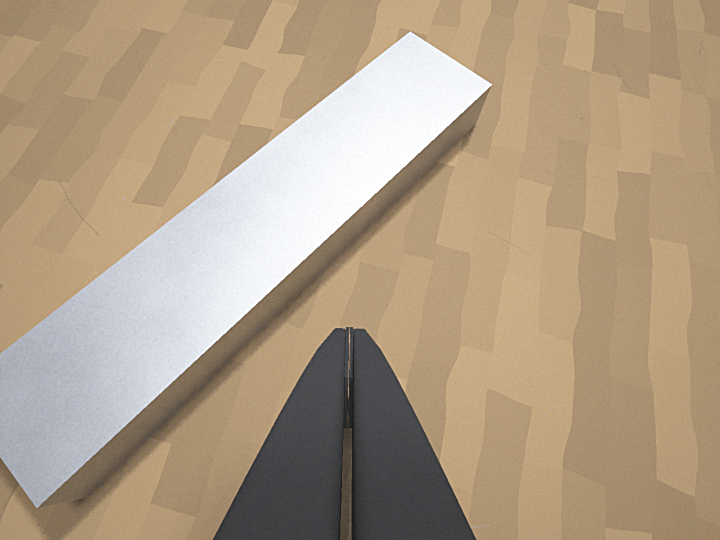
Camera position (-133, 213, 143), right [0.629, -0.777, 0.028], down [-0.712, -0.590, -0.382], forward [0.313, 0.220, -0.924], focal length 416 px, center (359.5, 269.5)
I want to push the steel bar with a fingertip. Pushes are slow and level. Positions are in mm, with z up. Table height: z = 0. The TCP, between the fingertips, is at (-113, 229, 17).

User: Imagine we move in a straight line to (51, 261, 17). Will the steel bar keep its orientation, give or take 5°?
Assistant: Yes.
